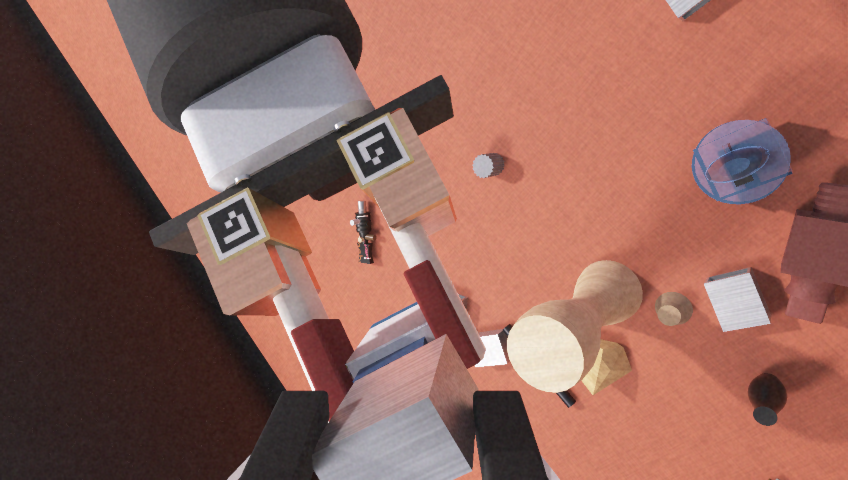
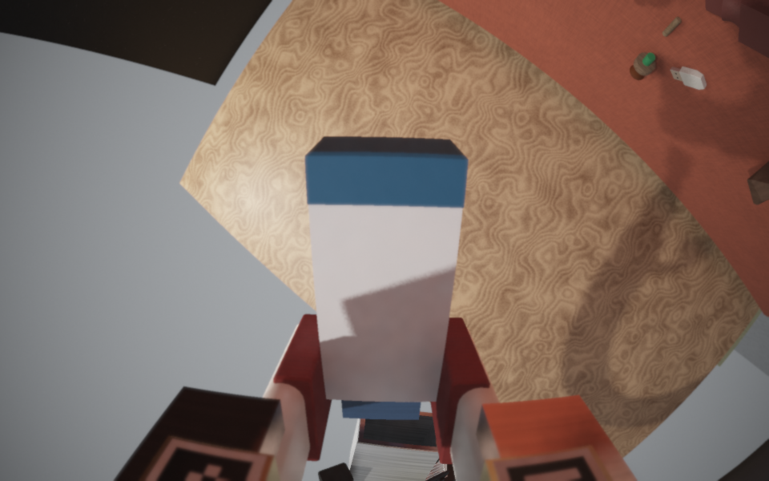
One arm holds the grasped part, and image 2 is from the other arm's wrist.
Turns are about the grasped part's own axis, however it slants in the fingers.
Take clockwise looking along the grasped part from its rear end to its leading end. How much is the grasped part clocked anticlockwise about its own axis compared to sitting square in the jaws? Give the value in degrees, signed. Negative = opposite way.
30.5

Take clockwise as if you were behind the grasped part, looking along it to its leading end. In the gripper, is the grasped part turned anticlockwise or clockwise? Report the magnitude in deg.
Anticlockwise, 30.5 degrees

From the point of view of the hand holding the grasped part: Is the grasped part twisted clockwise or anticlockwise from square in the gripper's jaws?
Anticlockwise

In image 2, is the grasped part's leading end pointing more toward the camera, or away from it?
Toward
